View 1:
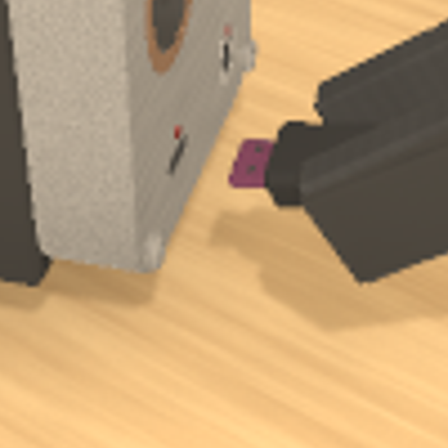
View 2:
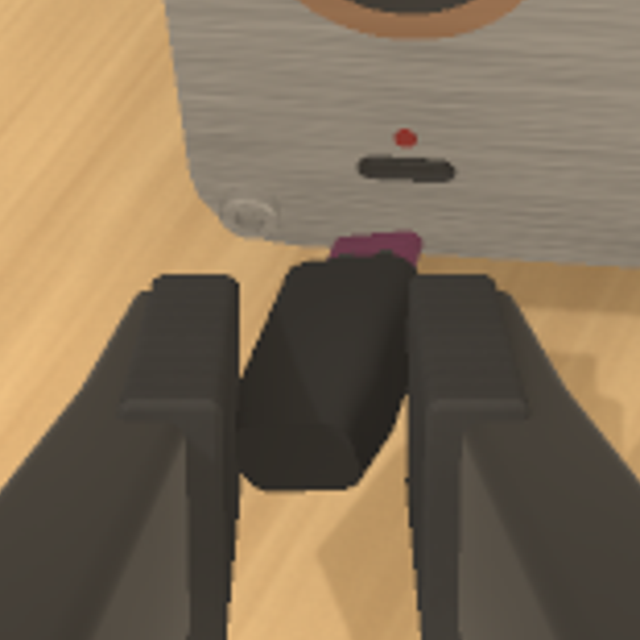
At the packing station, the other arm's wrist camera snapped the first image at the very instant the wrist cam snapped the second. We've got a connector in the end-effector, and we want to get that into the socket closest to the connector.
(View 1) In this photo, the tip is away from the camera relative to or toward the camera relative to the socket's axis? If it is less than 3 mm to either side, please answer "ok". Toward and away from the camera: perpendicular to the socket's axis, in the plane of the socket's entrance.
ok
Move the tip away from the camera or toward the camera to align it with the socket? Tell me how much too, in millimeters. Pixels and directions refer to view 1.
Away, 2.1 mm
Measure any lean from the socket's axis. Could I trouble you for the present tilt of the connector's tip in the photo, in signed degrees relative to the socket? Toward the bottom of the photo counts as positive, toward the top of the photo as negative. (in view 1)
+6°
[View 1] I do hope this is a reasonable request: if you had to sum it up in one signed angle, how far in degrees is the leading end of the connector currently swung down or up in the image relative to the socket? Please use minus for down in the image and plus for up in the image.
-6°
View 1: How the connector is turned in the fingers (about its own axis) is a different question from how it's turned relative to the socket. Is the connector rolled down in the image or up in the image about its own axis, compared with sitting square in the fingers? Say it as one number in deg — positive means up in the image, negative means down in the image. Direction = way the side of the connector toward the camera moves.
-17
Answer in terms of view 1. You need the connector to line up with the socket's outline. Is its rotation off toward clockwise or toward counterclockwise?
It's off toward counterclockwise.
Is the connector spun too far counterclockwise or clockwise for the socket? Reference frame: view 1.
Counterclockwise
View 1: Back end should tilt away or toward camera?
away
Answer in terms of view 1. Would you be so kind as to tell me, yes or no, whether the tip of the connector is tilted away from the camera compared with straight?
Yes
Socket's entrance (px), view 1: [177, 155]
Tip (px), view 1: [237, 163]
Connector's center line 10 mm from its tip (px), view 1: [299, 165]
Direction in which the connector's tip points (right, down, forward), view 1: [-0.88, -0.09, 0.46]
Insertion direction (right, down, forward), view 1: [-0.96, -0.18, 0.21]
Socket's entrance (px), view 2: [406, 169]
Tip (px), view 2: [378, 243]
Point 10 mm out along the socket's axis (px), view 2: [396, 257]
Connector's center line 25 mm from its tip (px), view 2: [303, 438]
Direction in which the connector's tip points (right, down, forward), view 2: [0.25, -0.58, 0.78]
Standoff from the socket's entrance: 9.8 mm
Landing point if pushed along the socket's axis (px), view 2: [388, 158]
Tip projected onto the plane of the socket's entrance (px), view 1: [174, 153]
